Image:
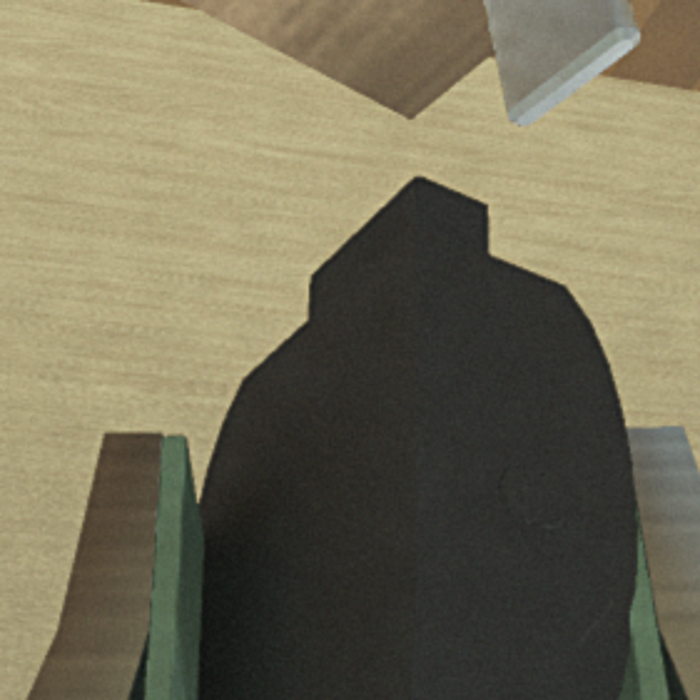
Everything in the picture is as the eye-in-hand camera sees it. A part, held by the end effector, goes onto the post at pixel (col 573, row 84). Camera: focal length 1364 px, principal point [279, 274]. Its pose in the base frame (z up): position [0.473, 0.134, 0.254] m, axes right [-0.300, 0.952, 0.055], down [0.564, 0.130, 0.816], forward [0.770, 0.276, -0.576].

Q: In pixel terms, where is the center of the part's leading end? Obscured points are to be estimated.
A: [395, 240]
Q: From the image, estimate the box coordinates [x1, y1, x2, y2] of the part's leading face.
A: [307, 171, 491, 302]
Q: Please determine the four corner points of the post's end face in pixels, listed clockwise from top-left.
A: [514, 120], [624, 38], [635, 45], [526, 127]
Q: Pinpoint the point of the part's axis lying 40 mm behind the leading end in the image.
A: [389, 639]
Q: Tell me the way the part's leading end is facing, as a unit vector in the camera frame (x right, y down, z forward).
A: [0.06, -0.81, 0.58]
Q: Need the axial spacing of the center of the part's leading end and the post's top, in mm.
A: 2.6 mm
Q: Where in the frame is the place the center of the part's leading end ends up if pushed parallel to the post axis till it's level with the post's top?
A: [392, 219]
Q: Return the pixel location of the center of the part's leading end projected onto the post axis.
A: [579, 106]
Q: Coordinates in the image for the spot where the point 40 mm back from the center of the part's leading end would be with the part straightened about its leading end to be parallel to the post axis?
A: [447, 640]
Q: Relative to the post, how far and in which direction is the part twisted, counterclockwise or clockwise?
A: It's twisted 9° counterclockwise.
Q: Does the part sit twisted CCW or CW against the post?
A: It sits twisted 9° CCW.
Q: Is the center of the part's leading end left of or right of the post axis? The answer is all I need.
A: Left
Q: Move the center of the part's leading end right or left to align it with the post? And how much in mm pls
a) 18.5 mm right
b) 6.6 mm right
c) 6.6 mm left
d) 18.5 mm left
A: a
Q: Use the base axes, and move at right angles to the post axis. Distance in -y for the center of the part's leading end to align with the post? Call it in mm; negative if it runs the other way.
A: -8.4
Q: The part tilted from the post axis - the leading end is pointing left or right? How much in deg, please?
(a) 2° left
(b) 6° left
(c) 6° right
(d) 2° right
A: c
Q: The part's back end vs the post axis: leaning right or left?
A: Left
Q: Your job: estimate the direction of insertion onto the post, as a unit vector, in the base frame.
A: [0.00, 0.00, -1.00]
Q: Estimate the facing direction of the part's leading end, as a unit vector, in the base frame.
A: [-0.03, 0.11, -0.99]
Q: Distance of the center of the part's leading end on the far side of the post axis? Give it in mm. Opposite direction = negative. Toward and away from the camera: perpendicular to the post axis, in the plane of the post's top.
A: 14.5
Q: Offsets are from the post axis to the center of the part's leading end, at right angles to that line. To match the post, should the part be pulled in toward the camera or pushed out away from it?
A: Pulled in
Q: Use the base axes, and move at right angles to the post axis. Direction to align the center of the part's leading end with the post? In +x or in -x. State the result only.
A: -x
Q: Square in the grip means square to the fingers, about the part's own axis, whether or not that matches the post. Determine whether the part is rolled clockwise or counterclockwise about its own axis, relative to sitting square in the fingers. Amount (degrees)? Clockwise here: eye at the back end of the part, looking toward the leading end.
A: Clockwise, 31°
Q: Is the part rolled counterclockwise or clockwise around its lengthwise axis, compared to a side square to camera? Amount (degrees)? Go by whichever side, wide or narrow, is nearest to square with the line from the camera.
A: Clockwise, 33°
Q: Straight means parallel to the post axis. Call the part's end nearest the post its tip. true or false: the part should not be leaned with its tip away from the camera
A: true
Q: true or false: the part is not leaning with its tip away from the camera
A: false
